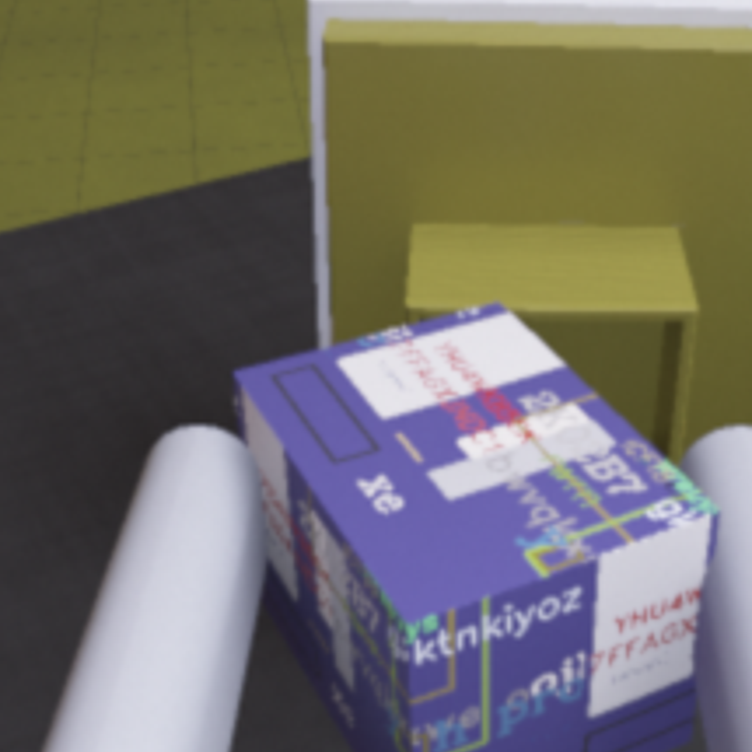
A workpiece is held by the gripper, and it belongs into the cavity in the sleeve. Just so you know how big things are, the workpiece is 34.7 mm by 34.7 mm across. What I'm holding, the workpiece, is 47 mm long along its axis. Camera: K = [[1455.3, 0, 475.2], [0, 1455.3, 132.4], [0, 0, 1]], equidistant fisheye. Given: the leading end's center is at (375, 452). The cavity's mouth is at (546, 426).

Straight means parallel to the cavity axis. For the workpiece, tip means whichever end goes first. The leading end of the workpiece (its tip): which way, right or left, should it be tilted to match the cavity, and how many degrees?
Right, 28°

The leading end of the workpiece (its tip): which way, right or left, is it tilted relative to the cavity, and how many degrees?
Left, 28°

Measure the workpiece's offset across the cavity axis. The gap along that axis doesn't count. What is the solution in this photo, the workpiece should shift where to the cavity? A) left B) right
B

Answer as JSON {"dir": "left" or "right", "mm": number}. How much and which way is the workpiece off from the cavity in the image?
{"dir": "left", "mm": 23}

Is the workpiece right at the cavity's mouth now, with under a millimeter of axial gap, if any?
No

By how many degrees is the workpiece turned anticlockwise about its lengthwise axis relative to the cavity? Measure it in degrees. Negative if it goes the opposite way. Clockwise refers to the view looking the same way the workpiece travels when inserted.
1

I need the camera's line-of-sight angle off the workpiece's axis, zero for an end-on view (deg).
42 degrees

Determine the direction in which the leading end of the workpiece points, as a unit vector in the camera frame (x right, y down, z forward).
[-0.46, -0.36, 0.81]

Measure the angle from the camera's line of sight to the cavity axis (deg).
36 degrees

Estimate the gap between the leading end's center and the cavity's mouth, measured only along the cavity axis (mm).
26 mm

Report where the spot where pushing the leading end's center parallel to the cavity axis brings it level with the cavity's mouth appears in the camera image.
(385, 342)

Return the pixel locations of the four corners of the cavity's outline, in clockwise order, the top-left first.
(419, 317), (684, 320), (661, 524), (419, 522)

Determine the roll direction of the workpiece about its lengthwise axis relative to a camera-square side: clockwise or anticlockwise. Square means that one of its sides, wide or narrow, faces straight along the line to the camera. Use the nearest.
Clockwise

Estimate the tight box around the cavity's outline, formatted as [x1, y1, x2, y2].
[419, 317, 684, 524]

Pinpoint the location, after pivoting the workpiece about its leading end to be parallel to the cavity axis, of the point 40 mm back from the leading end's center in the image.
(353, 681)

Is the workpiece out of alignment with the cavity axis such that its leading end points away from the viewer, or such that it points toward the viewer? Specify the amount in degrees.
Away, 1 degree

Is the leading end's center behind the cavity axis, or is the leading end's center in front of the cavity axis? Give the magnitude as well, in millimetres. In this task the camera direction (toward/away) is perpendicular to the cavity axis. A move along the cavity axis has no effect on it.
In front, 15 mm
